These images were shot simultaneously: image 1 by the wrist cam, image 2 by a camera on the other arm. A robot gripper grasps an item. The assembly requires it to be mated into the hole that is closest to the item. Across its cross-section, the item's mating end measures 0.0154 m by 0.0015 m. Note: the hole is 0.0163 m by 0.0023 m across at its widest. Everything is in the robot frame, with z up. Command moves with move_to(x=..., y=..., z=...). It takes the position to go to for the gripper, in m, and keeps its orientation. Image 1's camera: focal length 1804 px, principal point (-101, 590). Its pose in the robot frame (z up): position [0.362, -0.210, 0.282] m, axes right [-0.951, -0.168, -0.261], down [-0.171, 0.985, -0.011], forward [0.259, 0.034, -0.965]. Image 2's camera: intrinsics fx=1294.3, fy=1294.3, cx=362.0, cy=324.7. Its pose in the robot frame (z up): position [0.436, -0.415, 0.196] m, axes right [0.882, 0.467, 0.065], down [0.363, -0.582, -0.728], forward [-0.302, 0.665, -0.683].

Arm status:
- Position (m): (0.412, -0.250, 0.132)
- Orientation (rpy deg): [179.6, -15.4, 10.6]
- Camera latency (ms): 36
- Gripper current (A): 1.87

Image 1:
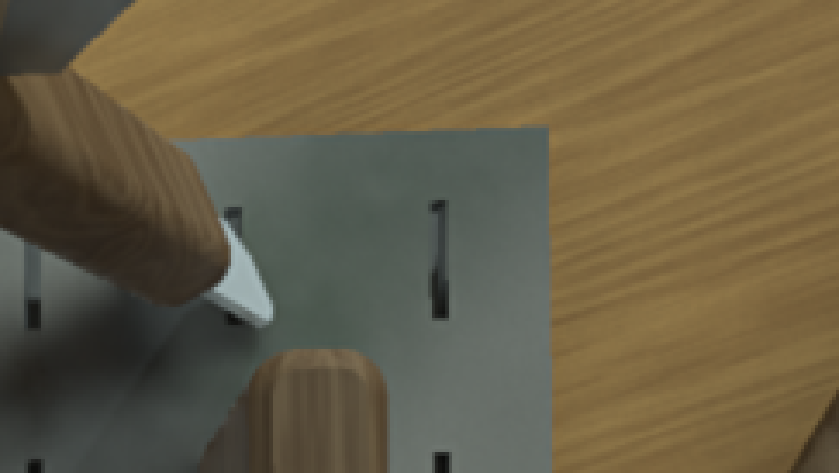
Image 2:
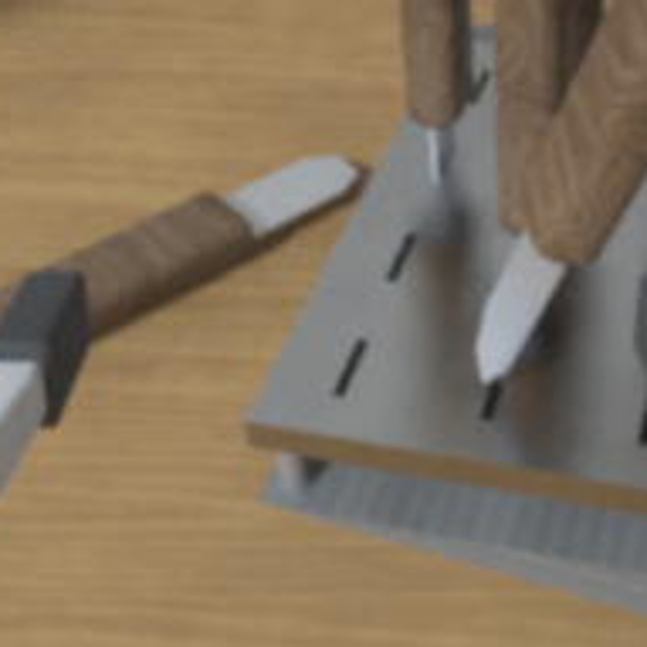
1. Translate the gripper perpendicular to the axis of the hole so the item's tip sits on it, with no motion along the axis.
move_to(x=0.416, y=-0.252, z=0.133)
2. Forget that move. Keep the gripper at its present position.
move_to(x=0.412, y=-0.250, z=0.132)
